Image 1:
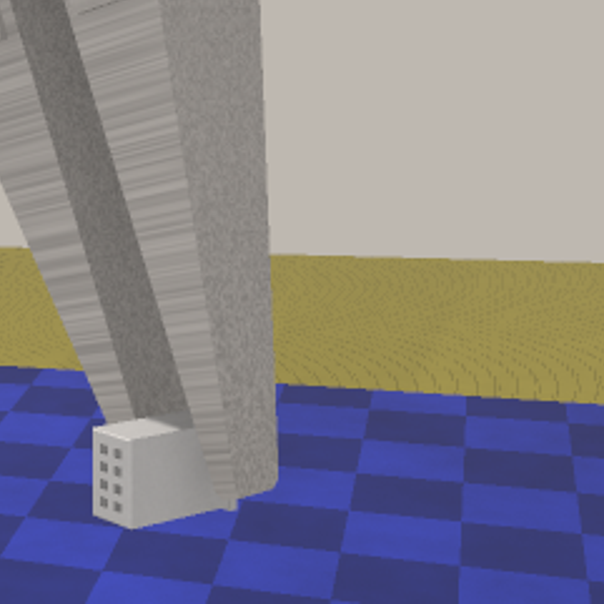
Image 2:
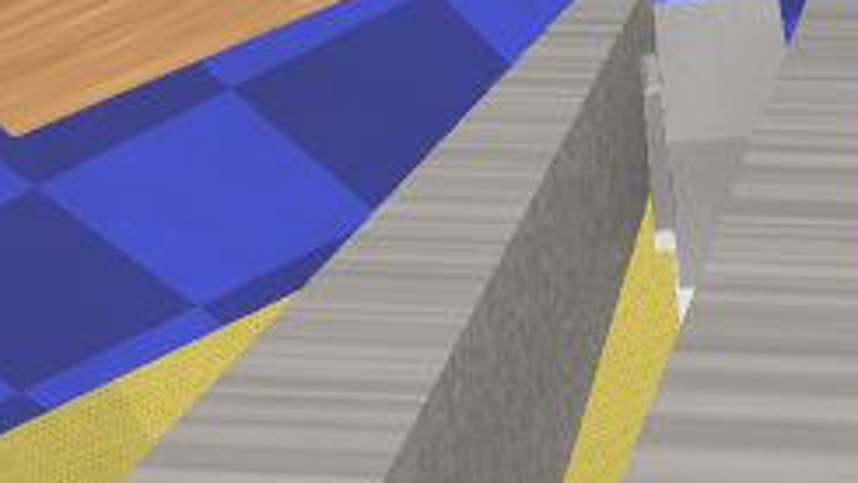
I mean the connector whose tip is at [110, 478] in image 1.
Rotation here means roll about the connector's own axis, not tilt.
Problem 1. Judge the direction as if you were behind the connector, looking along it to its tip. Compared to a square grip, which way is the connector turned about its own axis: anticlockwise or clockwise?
anticlockwise

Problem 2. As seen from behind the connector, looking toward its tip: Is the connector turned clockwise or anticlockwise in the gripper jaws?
anticlockwise

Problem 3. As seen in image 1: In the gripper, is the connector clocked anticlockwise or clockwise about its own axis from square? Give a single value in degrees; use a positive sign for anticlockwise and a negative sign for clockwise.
-17
